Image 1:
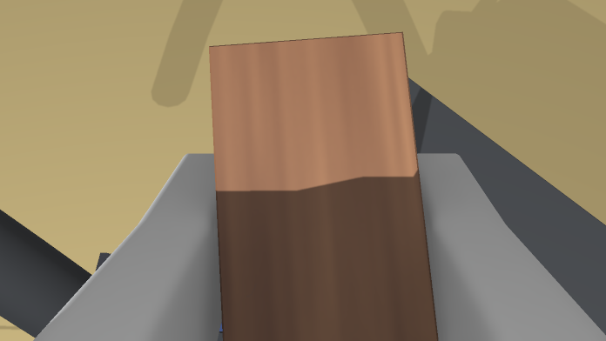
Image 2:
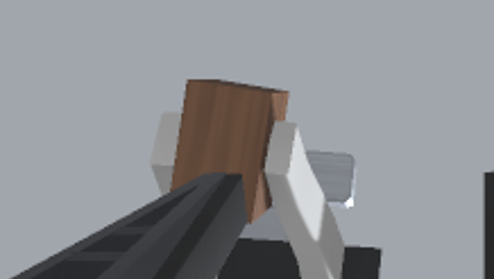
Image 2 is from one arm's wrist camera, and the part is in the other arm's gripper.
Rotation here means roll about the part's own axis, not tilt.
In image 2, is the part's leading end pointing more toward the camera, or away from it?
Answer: toward
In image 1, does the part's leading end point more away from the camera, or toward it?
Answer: away
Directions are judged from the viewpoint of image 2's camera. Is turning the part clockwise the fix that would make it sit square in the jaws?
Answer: no
